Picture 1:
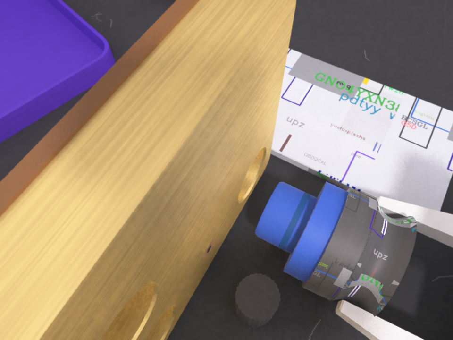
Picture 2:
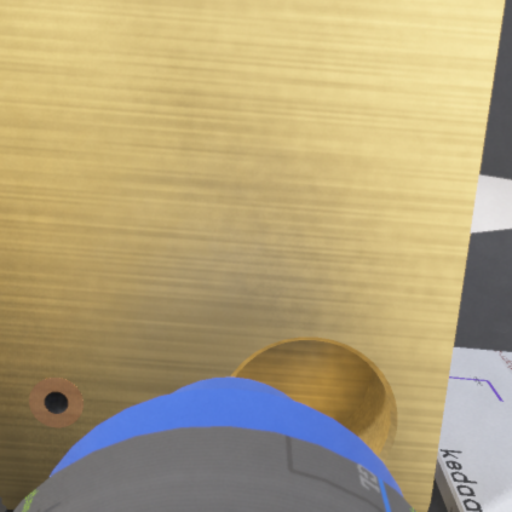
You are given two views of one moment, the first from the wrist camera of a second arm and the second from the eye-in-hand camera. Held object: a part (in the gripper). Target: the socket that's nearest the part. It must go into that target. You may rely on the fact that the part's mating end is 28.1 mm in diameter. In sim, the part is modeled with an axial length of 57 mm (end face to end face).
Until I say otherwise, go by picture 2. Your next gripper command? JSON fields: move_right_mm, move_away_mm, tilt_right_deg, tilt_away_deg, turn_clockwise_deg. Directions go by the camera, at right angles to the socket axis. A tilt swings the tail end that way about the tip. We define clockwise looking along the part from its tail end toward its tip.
{"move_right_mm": 12.4, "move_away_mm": 3.1, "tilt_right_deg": 0, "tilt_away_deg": -1, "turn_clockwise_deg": 0}
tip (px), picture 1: (267, 207)
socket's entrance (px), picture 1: (252, 175)
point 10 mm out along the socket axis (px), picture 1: (270, 184)
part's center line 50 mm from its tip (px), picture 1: (371, 259)
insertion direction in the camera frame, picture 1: [-0.87, -0.42, 0.25]
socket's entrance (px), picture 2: (307, 421)
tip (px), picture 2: (228, 460)
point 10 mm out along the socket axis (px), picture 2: (312, 458)
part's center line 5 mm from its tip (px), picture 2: (227, 484)
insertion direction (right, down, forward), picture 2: [0.01, -0.18, 0.98]
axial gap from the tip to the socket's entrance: 14.4 mm
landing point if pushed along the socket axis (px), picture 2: (232, 407)
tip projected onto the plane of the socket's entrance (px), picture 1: (240, 194)
